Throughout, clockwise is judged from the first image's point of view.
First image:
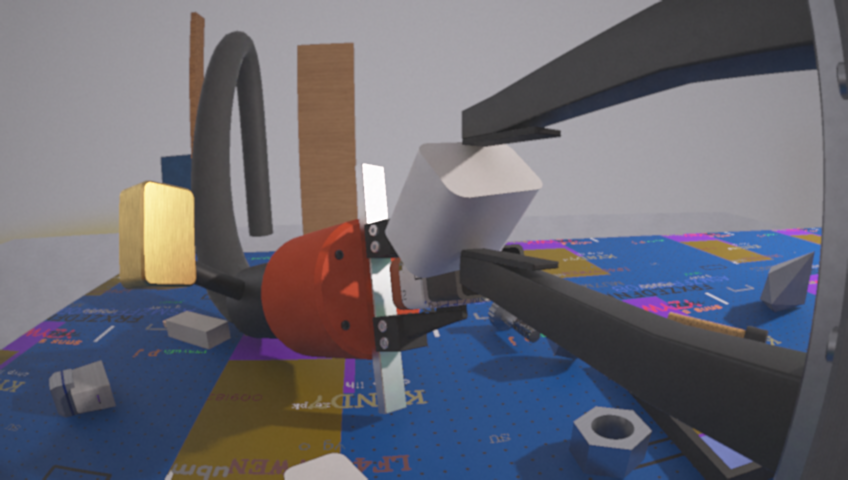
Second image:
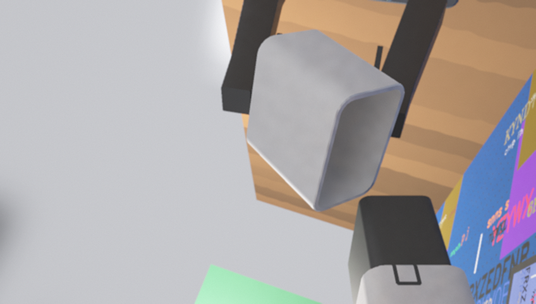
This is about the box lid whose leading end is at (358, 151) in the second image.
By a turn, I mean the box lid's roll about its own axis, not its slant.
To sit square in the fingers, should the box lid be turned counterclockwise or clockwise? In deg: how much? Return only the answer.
Clockwise, 9.0°
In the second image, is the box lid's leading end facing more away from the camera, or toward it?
Toward
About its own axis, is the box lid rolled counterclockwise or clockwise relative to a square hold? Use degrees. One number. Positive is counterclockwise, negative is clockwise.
9.0
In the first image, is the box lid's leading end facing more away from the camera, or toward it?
Away
